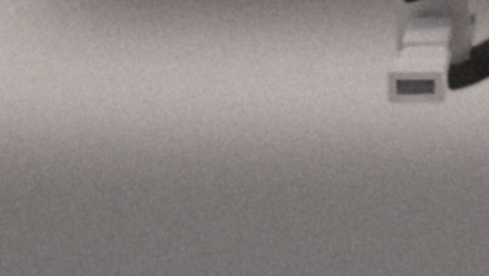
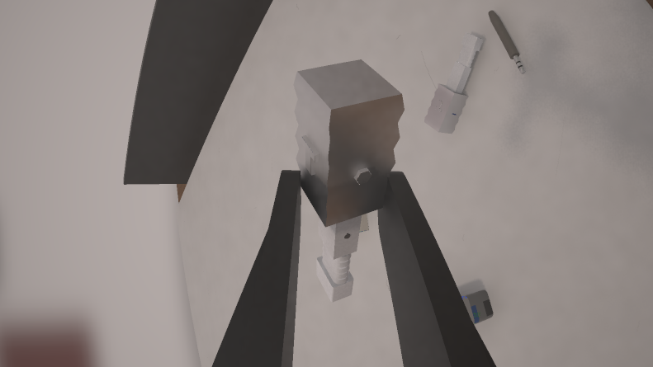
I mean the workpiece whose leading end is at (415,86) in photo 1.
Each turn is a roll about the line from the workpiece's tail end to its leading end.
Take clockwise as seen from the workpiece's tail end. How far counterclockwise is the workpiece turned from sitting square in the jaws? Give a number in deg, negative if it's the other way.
24
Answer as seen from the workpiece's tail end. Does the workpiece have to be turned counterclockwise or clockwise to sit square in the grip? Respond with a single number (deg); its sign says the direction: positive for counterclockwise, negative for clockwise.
-24
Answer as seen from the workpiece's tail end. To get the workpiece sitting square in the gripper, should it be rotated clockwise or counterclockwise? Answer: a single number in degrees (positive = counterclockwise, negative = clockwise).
-24
